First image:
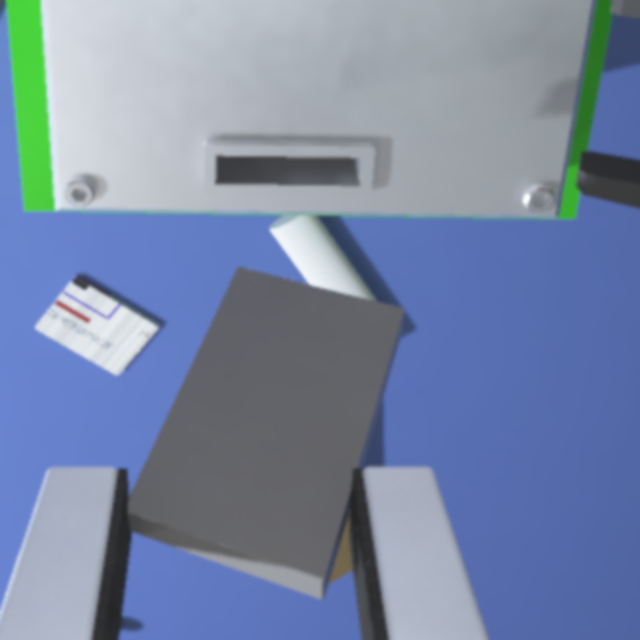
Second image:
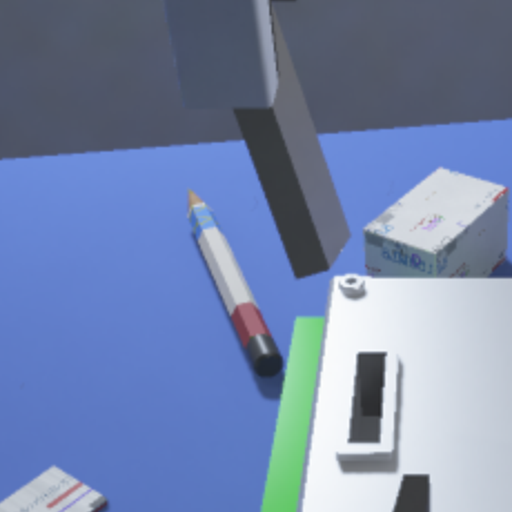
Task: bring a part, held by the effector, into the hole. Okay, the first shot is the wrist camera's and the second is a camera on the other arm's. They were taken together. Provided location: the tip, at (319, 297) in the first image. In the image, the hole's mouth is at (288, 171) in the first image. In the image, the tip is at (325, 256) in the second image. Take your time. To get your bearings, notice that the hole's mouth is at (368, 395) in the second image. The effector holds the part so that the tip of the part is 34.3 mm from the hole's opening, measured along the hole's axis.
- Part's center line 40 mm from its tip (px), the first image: (232, 524)
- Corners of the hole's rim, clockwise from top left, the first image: (215, 155), (362, 157), (360, 186), (215, 184)
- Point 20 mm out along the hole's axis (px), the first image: (293, 224)
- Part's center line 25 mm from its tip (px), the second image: (274, 111)
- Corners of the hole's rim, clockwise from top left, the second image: (356, 352), (387, 352), (380, 444), (347, 444)
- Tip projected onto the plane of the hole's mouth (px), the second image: (340, 407)
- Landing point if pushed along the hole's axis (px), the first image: (306, 195)
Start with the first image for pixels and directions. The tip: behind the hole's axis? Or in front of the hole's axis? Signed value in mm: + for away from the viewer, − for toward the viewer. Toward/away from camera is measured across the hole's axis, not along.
5.7
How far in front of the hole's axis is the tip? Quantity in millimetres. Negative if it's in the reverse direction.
-5.7
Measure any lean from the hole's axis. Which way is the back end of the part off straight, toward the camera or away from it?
Away from the camera, by 15.2°.
